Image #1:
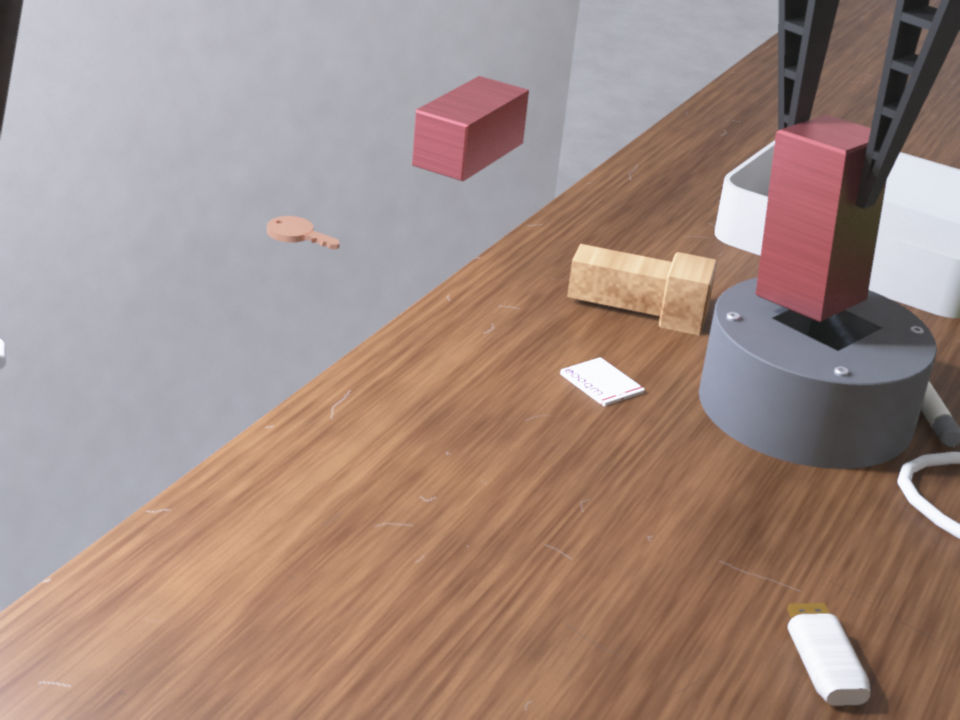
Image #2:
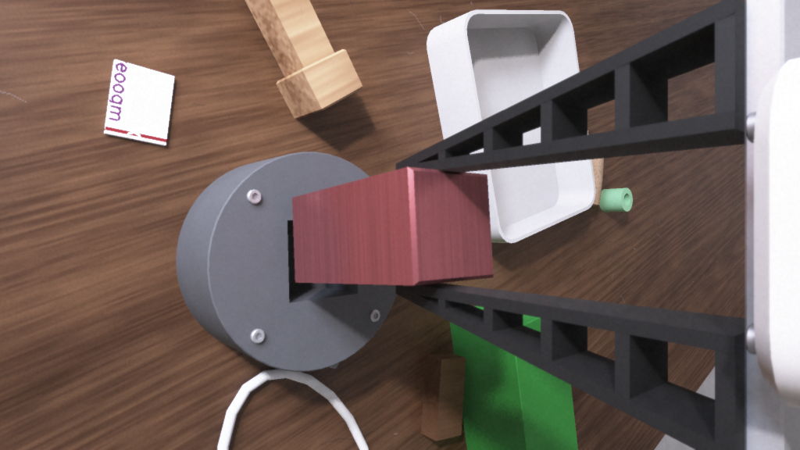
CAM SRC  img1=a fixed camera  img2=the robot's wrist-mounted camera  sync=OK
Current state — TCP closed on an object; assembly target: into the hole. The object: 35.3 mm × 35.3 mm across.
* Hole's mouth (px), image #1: (827, 322)
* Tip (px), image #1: (810, 299)
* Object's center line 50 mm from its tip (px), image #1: (826, 194)
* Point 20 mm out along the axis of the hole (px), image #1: (836, 283)
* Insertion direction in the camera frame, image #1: [-0.09, 0.86, 0.51]
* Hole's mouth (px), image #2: (324, 258)
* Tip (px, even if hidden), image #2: (329, 239)
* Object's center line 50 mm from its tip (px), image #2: (399, 231)
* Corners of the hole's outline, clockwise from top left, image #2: (287, 220), (356, 218), (357, 293), (289, 302)
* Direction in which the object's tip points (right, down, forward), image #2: [-0.62, 0.08, 0.78]
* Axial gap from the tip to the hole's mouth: 8.7 mm
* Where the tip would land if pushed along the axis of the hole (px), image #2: (319, 238)
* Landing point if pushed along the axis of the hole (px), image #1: (807, 316)
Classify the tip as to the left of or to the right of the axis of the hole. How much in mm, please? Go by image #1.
Left, 9.3 mm
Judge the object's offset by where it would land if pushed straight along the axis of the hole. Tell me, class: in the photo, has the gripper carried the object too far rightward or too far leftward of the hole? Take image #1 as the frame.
It has carried it too far leftward.
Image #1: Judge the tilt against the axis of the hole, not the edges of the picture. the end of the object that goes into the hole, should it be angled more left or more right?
left
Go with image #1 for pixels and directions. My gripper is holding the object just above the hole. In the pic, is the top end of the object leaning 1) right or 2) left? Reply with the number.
2
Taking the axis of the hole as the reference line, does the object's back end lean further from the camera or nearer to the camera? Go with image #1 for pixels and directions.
Further
